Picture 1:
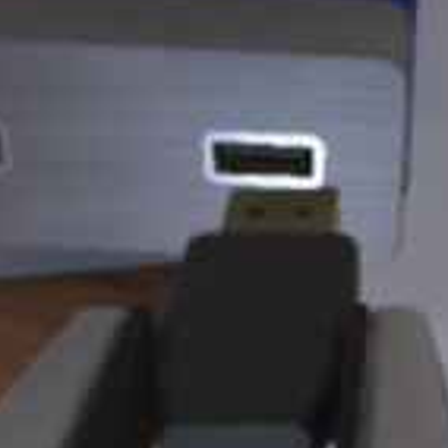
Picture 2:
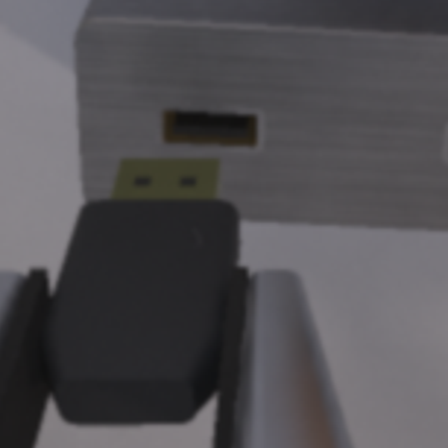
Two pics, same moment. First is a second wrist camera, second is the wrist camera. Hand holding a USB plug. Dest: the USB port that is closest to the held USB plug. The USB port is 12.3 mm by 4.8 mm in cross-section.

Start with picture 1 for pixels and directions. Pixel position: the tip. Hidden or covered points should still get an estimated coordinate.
(286, 203)
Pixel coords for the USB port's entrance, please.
(263, 159)
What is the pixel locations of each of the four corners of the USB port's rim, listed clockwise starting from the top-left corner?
(211, 139), (315, 144), (314, 179), (212, 174)
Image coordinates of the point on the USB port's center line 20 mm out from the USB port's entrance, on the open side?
(241, 249)
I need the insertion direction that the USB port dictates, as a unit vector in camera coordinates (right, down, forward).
[0.01, -0.53, 0.85]
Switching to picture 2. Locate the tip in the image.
(171, 173)
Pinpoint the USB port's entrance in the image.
(209, 128)
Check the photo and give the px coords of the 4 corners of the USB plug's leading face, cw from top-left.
(120, 157), (220, 156), (222, 189), (123, 189)
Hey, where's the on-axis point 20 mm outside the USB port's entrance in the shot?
(196, 211)
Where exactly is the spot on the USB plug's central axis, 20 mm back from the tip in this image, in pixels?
(152, 268)
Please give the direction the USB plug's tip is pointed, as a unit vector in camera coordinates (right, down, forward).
[0.01, -0.53, 0.85]
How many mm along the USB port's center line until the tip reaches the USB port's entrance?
10.9 mm
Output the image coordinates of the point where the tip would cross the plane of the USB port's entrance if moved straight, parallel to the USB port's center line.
(180, 130)
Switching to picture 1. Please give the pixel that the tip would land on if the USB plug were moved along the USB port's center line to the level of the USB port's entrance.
(295, 157)
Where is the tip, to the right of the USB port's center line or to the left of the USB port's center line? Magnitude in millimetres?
right, 3.6 mm
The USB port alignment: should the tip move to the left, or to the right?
left
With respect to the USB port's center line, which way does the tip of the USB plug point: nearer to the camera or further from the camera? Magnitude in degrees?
0 degrees
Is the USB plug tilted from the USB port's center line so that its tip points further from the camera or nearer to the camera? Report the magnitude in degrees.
0 degrees
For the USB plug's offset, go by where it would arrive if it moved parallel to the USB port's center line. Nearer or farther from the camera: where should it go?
farther
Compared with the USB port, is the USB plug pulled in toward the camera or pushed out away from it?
Pulled in
